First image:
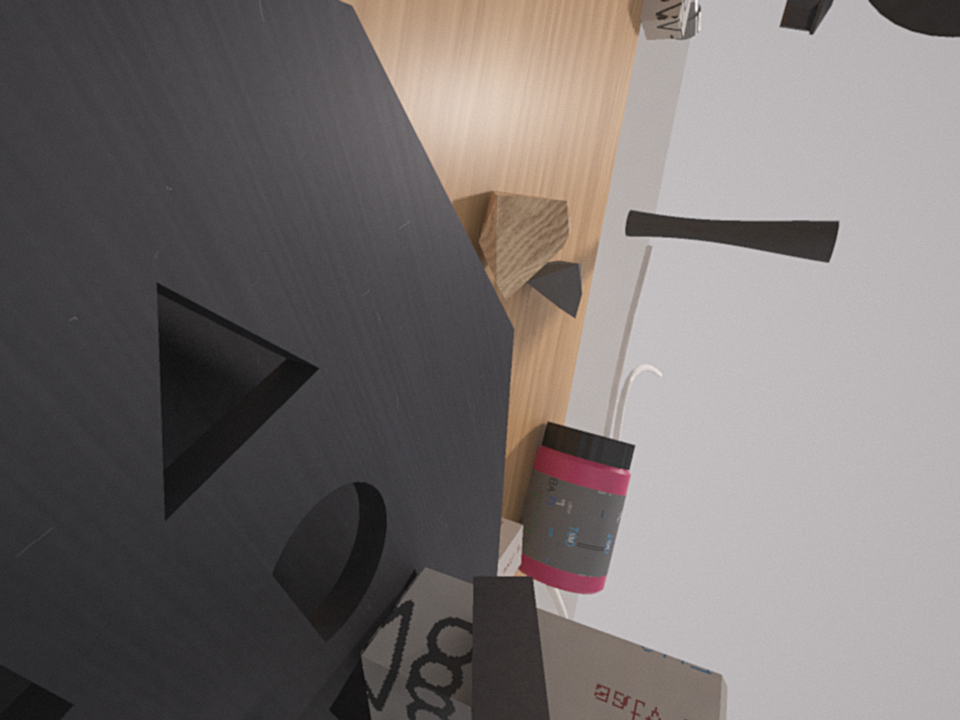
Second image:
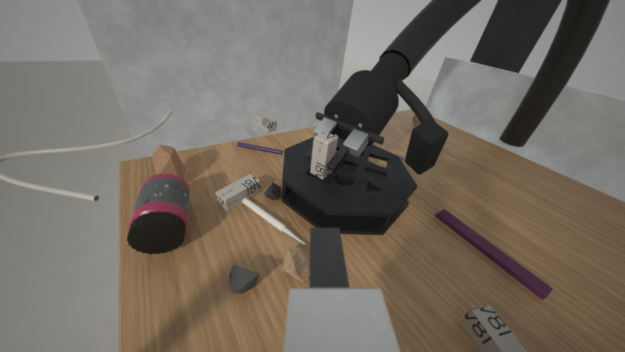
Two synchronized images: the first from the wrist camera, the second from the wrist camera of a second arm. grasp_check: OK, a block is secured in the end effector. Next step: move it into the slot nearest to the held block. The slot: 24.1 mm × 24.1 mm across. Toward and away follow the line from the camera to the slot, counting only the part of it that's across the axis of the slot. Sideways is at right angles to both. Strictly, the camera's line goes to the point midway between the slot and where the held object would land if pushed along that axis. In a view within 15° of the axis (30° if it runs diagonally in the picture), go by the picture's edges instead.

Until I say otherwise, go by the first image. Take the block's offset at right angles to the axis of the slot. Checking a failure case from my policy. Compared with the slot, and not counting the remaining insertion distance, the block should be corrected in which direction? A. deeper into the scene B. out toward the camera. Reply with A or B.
A
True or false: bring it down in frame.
True
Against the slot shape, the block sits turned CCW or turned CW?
CW
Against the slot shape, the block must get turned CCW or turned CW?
CCW
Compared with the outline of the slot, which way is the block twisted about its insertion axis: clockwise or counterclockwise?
It's twisted clockwise.
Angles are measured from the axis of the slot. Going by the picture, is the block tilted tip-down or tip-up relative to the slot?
tip-down
